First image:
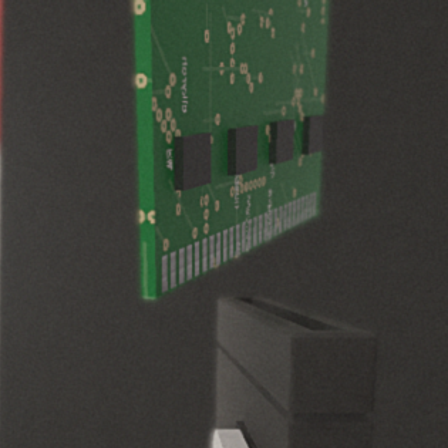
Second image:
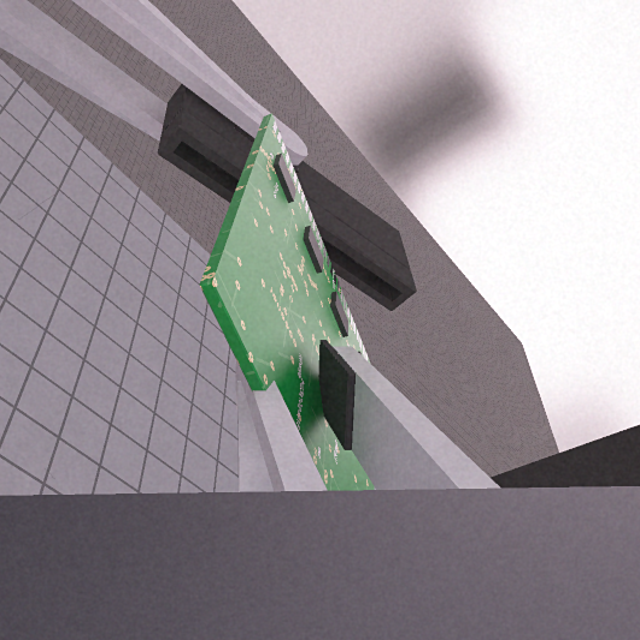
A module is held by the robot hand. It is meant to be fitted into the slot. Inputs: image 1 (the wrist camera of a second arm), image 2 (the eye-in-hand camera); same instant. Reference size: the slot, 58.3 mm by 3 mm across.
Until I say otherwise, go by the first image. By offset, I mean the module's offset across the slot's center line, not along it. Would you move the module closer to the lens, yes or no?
Yes
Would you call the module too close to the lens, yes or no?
No
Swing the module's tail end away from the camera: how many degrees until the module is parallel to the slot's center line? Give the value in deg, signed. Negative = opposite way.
+11.1
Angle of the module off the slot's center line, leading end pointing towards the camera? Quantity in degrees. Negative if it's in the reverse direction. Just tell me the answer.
-11.1
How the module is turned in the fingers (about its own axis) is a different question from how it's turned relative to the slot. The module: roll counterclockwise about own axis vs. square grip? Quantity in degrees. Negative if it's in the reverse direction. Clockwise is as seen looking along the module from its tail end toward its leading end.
+25.3
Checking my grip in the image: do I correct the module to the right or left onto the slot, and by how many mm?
Right, 3.1 mm
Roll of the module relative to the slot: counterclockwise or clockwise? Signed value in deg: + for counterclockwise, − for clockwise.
-28.0
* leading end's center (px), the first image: [249, 248]
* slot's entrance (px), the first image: [273, 309]
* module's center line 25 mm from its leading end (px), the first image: [254, 34]
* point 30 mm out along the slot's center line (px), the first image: [280, 54]
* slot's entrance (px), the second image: [295, 227]
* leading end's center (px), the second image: [322, 250]
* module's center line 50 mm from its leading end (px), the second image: [306, 416]
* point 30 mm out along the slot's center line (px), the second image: [304, 324]
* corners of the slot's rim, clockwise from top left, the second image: [181, 140], [402, 293], [392, 301], [172, 152]
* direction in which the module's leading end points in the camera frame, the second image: [0.21, -0.54, 0.82]
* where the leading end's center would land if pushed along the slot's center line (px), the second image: [318, 229]
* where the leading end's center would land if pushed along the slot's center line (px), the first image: [248, 307]
